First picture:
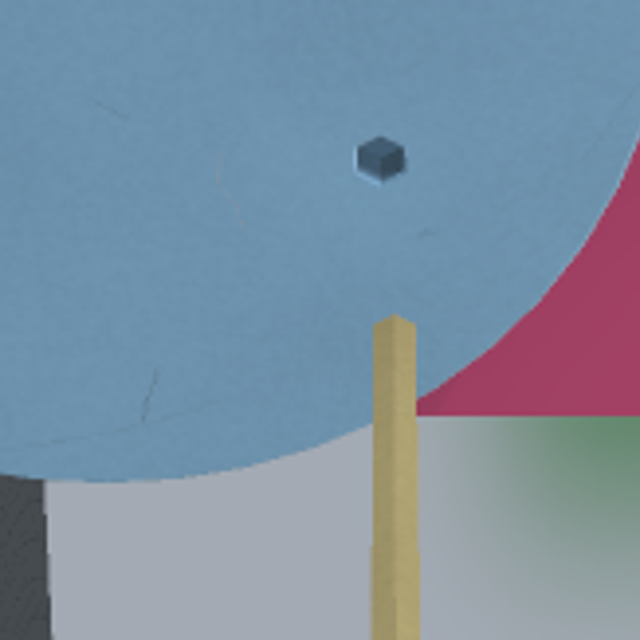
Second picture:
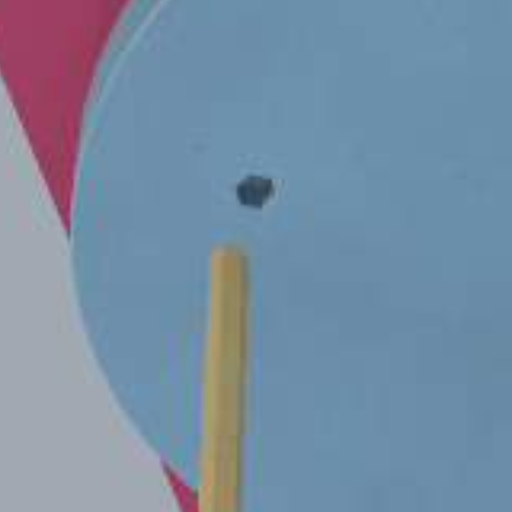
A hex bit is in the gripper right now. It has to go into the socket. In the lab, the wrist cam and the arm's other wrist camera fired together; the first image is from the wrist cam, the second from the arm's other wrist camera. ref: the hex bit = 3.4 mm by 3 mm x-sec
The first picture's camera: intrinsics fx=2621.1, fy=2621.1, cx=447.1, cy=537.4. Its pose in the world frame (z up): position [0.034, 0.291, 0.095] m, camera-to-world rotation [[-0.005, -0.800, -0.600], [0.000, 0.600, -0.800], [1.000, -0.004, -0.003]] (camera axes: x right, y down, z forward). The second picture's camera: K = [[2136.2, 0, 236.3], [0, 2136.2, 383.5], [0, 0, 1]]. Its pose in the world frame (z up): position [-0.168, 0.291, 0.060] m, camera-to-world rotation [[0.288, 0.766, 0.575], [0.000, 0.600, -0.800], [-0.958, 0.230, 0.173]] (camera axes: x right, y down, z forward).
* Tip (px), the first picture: (394, 332)
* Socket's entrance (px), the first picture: (379, 160)
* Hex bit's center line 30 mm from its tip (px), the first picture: (395, 590)
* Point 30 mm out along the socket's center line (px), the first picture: (370, 378)
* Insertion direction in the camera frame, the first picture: [0.00, -0.60, 0.80]
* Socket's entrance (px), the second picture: (256, 192)
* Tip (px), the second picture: (229, 257)
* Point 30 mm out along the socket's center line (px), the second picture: (259, 377)
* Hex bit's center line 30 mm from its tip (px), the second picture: (221, 471)
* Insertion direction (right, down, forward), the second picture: [0.00, -0.60, 0.80]
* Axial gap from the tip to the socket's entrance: 17 mm
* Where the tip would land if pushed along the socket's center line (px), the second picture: (229, 157)
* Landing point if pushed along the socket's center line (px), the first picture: (398, 212)
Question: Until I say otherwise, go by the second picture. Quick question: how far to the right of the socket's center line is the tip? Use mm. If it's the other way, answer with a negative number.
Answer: -3
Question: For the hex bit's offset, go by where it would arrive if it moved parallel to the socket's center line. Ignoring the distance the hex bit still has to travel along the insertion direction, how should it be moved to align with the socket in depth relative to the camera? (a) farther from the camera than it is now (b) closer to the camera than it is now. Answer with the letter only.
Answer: a
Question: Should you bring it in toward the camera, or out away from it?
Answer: Out away from it
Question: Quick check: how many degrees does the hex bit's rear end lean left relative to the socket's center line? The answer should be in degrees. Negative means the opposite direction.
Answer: 1
